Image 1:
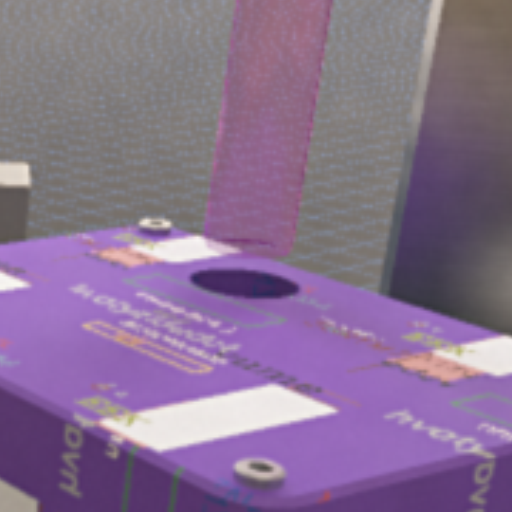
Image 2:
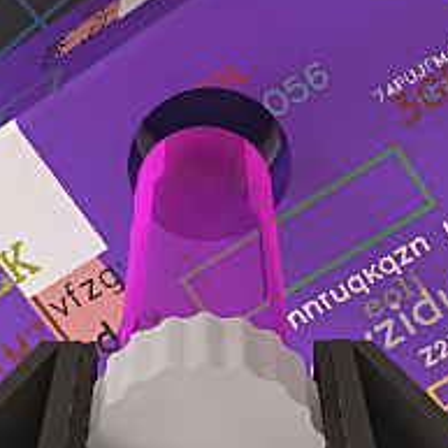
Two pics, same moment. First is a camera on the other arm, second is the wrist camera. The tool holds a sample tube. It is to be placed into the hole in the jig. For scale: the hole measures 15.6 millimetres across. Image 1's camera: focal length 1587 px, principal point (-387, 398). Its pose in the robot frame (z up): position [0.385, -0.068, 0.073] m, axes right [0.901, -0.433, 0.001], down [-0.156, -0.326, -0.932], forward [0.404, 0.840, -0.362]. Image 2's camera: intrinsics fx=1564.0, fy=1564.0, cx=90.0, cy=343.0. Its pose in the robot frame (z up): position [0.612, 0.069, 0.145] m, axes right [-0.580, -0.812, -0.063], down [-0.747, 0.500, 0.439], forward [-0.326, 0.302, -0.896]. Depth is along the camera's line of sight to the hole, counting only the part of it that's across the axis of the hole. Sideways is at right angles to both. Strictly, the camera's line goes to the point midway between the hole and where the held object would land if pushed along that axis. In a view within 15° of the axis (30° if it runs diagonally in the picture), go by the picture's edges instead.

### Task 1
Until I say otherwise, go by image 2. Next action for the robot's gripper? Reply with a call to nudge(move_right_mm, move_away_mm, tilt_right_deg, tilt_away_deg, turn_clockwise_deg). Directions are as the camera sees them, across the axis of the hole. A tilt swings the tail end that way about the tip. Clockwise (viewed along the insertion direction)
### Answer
nudge(0.6, -0.2, 0, 0, 0)

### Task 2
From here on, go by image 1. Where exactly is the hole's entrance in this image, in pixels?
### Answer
(244, 283)

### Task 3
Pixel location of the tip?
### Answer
(246, 248)

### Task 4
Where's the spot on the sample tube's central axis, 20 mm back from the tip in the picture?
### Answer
(266, 114)

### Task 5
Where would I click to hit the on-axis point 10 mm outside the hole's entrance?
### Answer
(253, 218)

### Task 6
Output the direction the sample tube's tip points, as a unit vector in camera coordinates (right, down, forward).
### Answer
[0.00, 0.93, 0.36]

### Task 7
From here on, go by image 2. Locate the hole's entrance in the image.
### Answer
(209, 166)

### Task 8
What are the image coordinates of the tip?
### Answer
(203, 187)

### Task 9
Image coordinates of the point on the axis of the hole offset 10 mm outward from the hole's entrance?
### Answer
(209, 203)

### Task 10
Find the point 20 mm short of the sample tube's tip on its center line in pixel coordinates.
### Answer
(204, 273)

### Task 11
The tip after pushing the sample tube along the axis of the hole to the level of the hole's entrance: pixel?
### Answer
(203, 168)

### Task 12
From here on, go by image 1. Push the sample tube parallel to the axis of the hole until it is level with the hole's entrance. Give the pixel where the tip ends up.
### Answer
(241, 282)
